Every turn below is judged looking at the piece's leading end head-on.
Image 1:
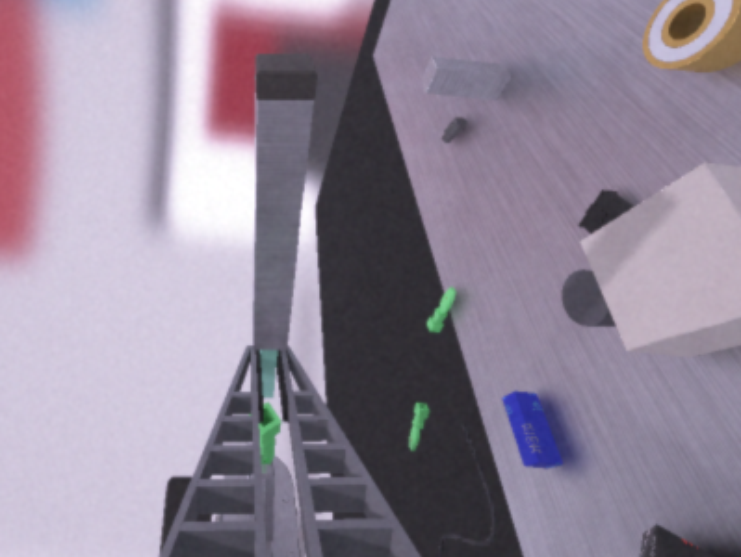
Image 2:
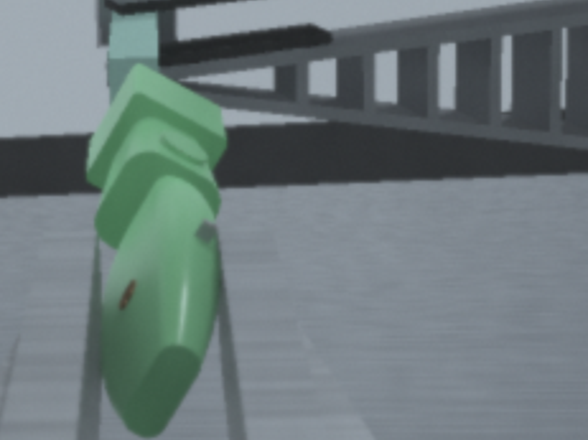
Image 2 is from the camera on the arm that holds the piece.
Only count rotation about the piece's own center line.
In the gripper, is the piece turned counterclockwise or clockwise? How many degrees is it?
31° counterclockwise
